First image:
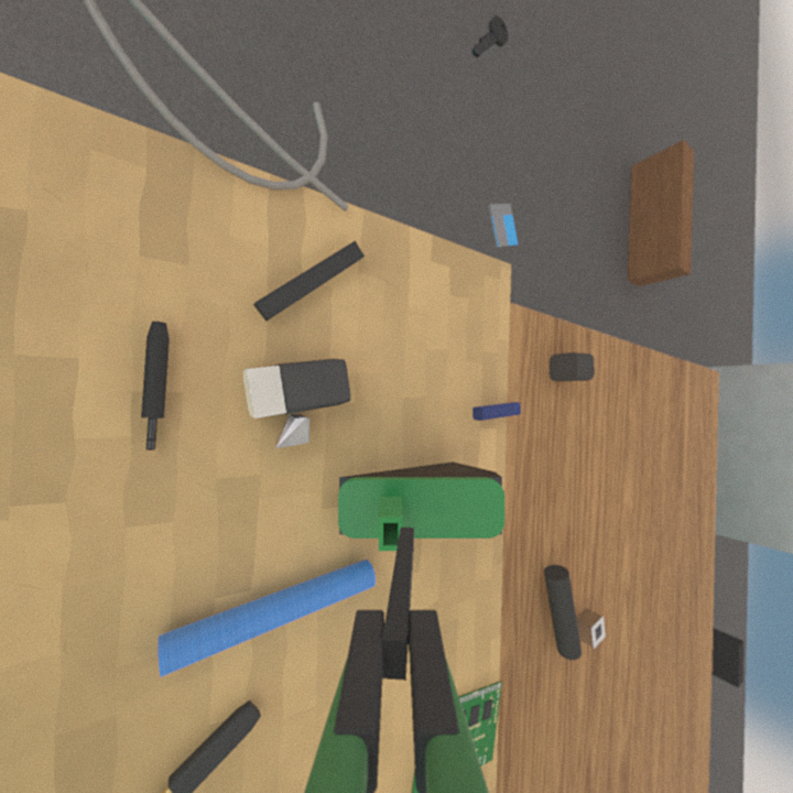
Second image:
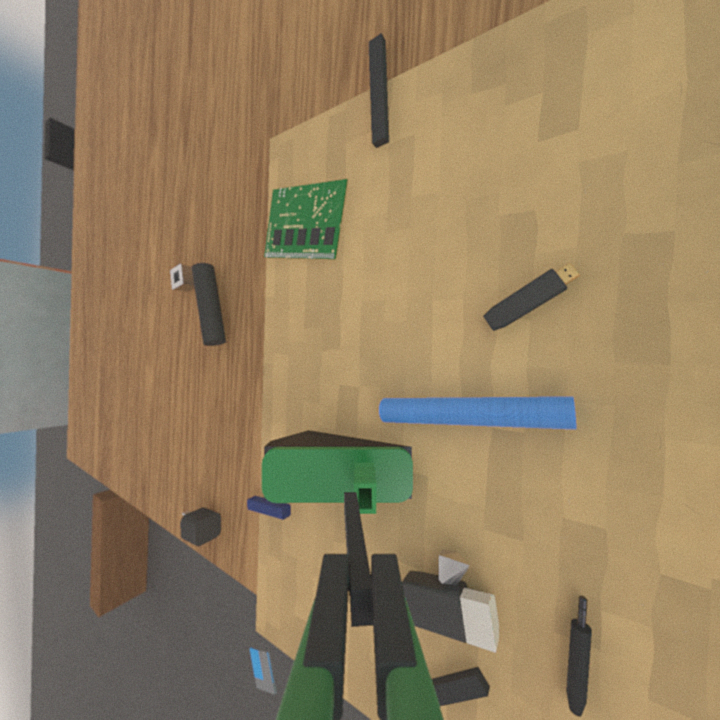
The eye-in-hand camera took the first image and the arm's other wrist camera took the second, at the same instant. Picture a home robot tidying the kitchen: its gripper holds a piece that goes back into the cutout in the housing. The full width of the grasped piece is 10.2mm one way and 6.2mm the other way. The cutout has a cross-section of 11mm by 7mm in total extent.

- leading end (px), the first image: (407, 538)
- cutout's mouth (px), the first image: (390, 534)
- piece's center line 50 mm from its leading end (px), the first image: (399, 610)
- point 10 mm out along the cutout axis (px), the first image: (390, 543)
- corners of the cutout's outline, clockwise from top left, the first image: (383, 522), (398, 522), (398, 546), (383, 546)
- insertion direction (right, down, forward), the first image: [0.00, 0.00, 1.00]
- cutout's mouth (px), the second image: (365, 498)
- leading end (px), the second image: (350, 502)
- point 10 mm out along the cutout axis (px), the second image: (365, 507)
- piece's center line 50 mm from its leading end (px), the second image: (357, 564)
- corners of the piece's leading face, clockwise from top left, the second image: (344, 492), (356, 491), (356, 512), (344, 512)
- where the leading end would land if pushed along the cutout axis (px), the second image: (350, 498)
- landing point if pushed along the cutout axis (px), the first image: (406, 534)
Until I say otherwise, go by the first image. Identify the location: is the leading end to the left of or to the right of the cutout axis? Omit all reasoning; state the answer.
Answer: right
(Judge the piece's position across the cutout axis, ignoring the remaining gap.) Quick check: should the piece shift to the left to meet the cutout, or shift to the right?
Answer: It should shift to the left.
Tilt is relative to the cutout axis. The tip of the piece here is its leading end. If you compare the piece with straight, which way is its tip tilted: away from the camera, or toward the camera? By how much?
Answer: Toward the camera, 1.8 degrees
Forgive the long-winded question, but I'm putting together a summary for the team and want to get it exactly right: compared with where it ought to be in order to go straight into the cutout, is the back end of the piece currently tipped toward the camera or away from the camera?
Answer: Away
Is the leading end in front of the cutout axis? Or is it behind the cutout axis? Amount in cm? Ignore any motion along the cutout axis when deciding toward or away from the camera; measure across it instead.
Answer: behind, 0.02 cm
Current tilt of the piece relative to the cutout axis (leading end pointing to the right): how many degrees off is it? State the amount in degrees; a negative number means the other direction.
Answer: +4.6
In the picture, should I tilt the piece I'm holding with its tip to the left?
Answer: Yes
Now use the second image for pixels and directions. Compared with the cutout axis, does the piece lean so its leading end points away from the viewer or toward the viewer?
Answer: away
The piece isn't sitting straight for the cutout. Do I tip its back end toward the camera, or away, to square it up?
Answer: Away
